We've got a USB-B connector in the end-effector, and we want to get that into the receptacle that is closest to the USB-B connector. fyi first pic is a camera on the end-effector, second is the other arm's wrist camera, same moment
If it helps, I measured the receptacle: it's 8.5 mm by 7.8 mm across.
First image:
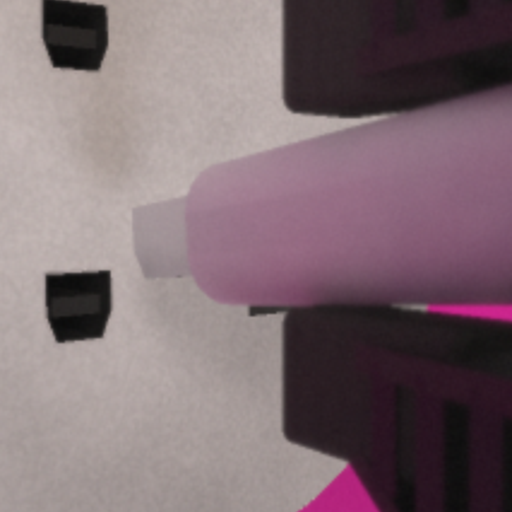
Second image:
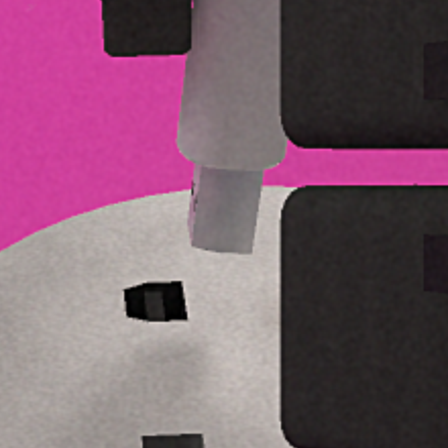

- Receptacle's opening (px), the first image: x=79, y=306
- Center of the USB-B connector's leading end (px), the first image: x=165, y=242
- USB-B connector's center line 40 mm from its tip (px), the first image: x=486, y=199
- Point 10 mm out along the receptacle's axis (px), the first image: x=125, y=315
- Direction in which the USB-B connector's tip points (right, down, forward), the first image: [-0.51, 0.10, 0.86]
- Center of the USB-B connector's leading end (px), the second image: x=218, y=237
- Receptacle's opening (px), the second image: x=154, y=301
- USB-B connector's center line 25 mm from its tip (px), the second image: x=243, y=51
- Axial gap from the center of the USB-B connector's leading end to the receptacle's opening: 12.3 mm
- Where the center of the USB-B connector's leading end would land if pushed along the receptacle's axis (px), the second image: x=216, y=316
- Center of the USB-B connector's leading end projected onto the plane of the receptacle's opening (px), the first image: x=106, y=239
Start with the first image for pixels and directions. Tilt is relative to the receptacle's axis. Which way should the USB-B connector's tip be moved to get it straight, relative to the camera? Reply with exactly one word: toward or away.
toward
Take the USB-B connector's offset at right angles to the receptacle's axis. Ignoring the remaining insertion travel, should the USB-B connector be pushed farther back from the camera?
No.
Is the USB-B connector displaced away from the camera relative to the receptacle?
Yes
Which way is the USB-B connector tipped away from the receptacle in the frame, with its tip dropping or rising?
dropping
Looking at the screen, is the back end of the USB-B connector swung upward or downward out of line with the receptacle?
upward
